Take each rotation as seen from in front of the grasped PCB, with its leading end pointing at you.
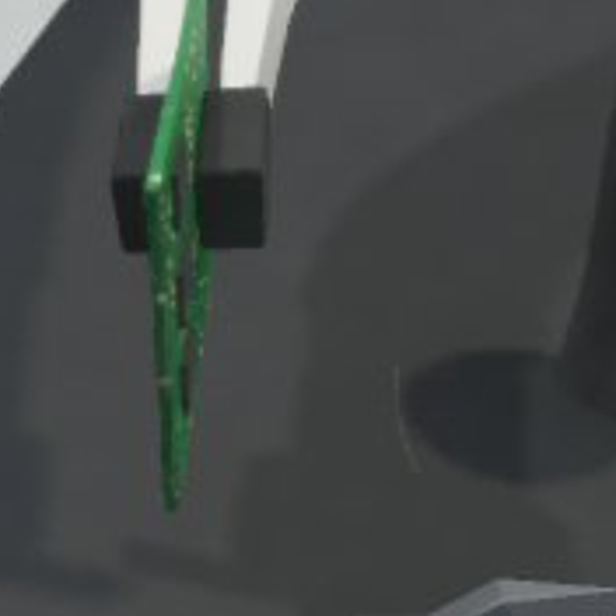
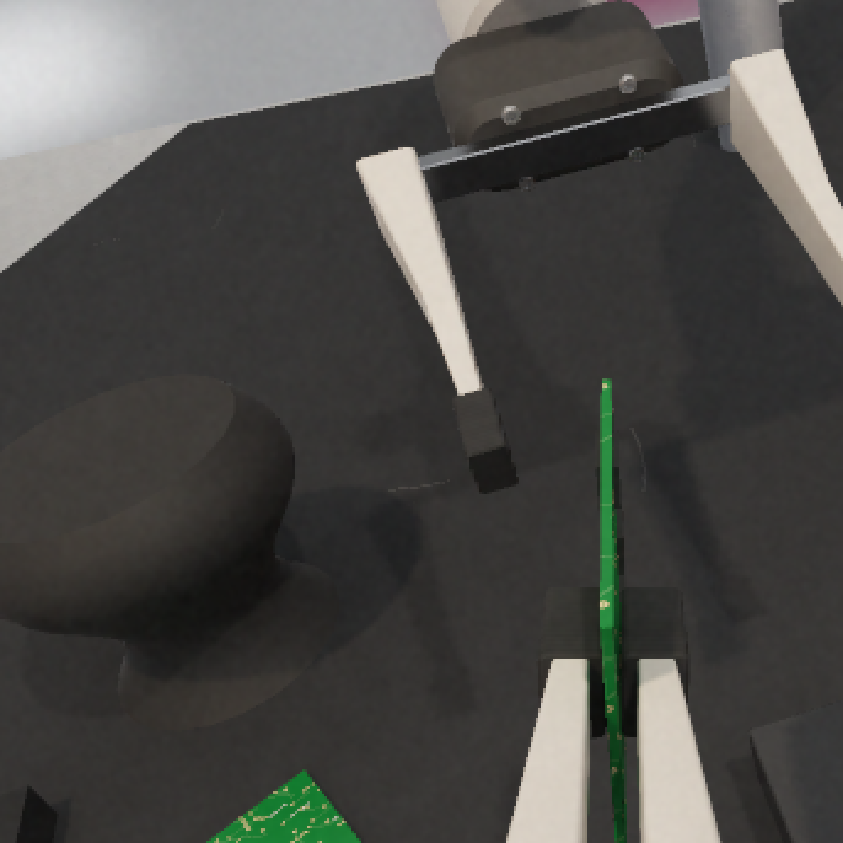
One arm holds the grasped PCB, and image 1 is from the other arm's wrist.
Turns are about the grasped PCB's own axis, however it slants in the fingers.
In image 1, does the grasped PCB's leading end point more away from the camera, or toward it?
Toward
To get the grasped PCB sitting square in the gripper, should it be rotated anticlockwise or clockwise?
Anticlockwise
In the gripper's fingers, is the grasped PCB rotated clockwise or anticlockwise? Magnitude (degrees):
2° clockwise
